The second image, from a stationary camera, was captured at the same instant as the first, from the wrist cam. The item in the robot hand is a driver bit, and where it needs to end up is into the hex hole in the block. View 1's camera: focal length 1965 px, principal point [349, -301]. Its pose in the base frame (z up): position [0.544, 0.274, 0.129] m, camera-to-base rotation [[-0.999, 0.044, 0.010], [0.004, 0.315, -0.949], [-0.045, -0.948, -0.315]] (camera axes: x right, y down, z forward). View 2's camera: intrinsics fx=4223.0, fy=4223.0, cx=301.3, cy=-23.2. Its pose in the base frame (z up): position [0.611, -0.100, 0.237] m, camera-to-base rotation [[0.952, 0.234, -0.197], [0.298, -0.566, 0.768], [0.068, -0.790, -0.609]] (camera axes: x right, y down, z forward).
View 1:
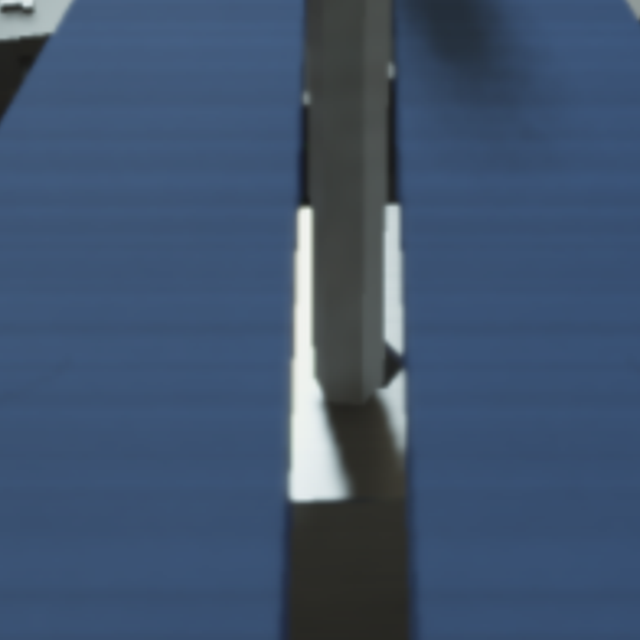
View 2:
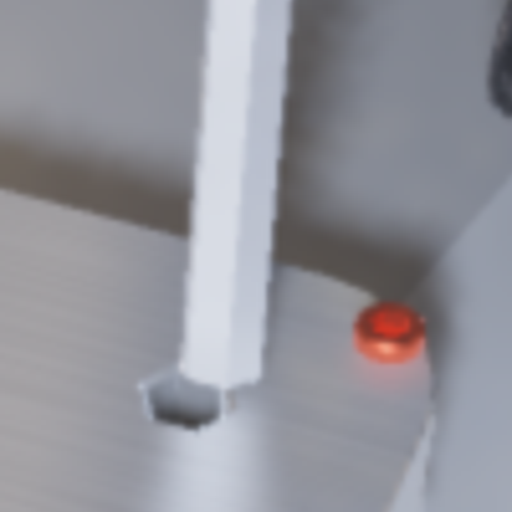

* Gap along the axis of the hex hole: 0.6 mm
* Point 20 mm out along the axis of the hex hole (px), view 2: [202, 196]
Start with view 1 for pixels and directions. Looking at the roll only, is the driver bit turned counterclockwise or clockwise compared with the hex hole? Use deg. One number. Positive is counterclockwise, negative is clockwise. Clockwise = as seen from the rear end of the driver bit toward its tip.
-6
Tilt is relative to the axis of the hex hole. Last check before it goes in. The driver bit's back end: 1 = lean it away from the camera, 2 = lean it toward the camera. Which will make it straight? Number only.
1
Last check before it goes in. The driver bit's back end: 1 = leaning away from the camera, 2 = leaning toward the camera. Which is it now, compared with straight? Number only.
2
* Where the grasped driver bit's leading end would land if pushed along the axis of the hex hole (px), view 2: [220, 375]
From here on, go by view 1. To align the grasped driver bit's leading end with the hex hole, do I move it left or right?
Right
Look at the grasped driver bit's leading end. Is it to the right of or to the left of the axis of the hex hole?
Left
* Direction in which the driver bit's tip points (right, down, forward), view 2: [-0.07, 0.88, 0.47]
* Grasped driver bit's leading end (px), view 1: [347, 381]
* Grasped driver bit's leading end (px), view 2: [220, 369]
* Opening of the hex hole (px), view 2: [188, 396]
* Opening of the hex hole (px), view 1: [365, 364]
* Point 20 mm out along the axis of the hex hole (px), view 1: [355, 171]
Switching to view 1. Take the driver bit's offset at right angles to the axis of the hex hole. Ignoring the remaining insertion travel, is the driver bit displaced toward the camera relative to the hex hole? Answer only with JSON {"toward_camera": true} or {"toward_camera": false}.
{"toward_camera": true}
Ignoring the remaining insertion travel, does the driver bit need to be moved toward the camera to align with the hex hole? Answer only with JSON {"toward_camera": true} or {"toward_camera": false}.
{"toward_camera": false}
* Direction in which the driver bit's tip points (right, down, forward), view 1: [0.00, 0.89, 0.46]
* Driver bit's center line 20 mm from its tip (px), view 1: [347, 209]
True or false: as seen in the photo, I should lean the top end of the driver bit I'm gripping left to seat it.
True
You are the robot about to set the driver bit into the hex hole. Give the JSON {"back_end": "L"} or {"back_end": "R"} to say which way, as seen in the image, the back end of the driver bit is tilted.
{"back_end": "R"}
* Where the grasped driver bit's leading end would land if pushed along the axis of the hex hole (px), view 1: [347, 387]
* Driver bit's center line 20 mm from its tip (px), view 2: [237, 143]
